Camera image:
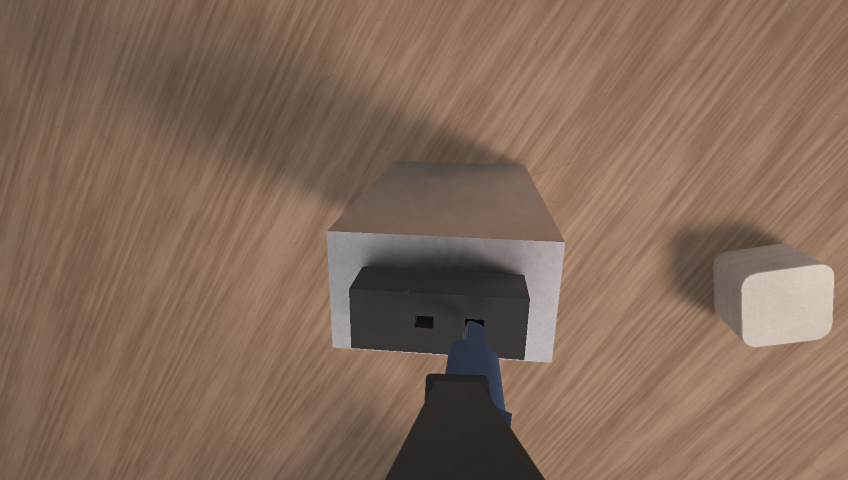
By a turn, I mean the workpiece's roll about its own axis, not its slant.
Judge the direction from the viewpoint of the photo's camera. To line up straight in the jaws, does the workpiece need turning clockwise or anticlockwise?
anticlockwise
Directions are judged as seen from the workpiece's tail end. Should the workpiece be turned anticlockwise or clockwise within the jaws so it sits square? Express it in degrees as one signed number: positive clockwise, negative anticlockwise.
-19
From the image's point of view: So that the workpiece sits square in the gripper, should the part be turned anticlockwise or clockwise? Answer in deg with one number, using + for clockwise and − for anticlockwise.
-19
